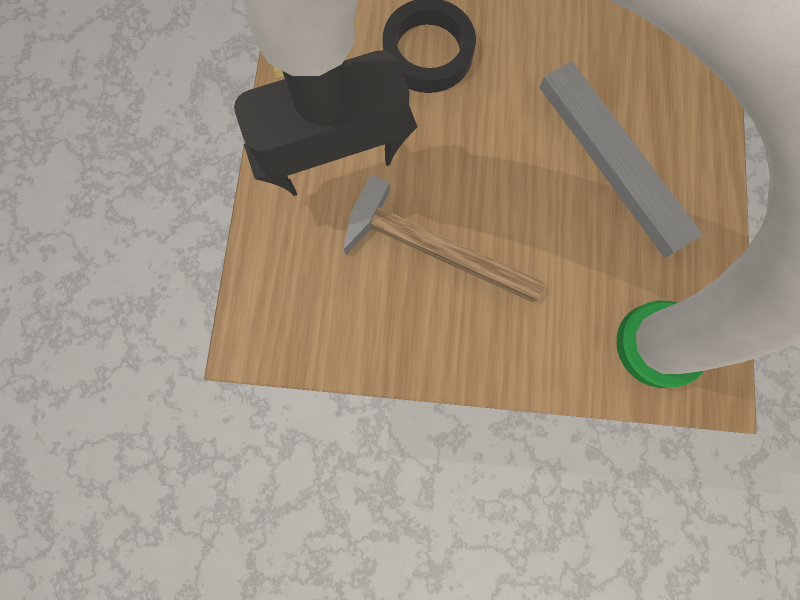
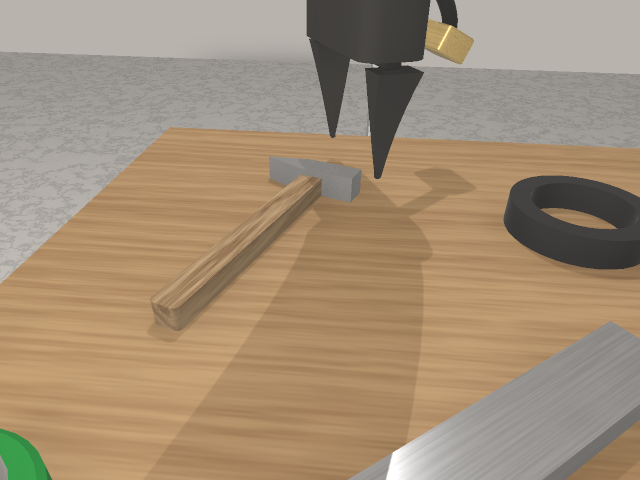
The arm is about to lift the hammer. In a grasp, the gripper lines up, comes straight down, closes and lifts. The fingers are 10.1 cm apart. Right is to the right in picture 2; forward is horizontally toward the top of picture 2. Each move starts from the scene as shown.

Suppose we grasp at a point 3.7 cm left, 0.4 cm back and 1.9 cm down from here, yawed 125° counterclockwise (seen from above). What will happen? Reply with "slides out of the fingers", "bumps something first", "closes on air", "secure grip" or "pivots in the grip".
secure grip

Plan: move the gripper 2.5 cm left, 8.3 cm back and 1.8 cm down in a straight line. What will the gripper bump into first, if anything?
The hammer
